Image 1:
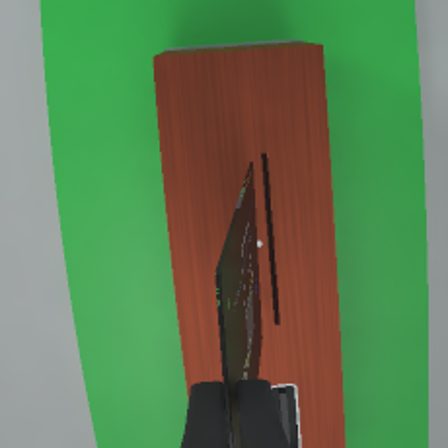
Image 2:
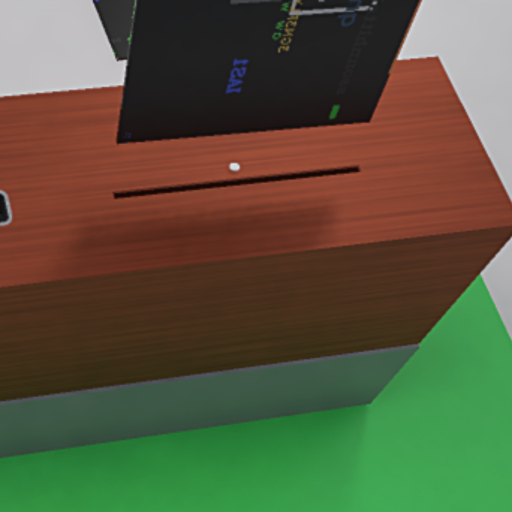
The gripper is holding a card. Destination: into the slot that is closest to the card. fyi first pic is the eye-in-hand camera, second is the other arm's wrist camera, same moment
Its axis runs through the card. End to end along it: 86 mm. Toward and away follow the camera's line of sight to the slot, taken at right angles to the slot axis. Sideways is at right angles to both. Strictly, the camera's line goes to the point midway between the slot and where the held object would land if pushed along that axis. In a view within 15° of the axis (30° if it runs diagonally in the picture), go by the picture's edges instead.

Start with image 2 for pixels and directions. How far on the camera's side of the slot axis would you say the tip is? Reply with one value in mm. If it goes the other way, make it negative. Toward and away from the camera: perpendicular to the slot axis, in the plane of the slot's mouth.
-4
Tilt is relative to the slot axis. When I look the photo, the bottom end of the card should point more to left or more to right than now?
left
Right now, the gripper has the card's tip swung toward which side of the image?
Right
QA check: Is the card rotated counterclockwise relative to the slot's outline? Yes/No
No
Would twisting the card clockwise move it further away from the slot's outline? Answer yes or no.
Yes
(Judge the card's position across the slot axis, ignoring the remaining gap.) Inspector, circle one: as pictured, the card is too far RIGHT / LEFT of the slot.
Left
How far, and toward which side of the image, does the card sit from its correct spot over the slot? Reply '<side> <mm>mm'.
left 3mm
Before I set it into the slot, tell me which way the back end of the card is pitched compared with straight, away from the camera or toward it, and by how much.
Away from the camera by 6°
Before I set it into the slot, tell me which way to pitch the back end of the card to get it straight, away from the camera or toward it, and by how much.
Toward the camera by 6°
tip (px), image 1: x=256, y=253
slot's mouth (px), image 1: x=271, y=242
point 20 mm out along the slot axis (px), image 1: x=277, y=264
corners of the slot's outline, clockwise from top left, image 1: x=262, y=157, x=267, y=156, x=279, y=321, x=275, y=322
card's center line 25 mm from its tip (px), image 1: x=250, y=286
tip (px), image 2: x=244, y=132
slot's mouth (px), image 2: x=239, y=181
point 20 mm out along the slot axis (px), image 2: x=267, y=109
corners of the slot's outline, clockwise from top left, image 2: x=117, y=192, x=354, y=166, x=356, y=171, x=119, y=197
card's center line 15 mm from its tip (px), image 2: x=263, y=67
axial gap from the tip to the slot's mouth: 9 mm
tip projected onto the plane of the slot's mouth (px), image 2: x=233, y=163
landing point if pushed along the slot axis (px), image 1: x=254, y=243
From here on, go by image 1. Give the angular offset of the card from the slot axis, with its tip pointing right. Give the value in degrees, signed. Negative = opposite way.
7
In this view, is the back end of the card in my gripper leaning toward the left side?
Yes
